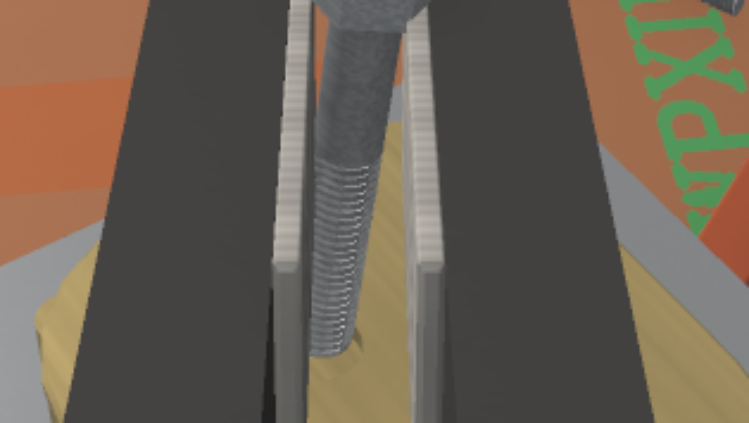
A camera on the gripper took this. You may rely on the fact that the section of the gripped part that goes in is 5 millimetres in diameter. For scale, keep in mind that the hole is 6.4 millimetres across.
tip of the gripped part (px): x=319, y=334
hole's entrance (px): x=319, y=346
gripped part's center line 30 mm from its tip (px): x=365, y=23
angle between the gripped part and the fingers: 77°
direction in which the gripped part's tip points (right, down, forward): [-0.11, 0.75, 0.65]
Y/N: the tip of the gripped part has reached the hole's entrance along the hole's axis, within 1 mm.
yes
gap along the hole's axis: 0 mm
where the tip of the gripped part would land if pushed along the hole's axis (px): x=319, y=338
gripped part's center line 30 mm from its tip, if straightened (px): x=313, y=37
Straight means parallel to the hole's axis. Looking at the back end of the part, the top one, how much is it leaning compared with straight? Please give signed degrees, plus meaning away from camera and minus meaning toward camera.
+3°
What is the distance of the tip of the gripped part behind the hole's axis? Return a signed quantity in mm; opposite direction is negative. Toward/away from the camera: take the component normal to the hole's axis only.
1
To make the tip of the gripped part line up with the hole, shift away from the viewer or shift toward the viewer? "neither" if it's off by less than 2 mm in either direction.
neither
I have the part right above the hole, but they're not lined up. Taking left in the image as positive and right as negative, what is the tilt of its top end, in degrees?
-7°
